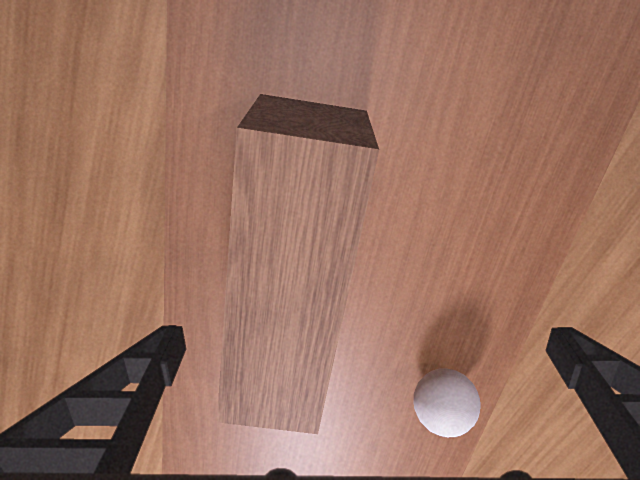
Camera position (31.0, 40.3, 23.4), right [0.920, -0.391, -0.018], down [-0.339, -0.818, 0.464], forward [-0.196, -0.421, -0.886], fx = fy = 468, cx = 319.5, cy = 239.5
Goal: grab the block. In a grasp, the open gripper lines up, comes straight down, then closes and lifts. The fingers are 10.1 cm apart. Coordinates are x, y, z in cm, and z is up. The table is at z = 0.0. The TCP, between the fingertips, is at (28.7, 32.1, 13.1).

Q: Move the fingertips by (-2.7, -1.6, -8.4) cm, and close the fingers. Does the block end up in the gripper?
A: Yes.

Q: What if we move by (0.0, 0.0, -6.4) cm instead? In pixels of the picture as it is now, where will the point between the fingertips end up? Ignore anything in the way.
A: (354, 233)

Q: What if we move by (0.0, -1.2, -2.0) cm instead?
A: (373, 323)

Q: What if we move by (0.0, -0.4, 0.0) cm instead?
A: (369, 347)

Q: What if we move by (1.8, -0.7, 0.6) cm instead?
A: (441, 352)
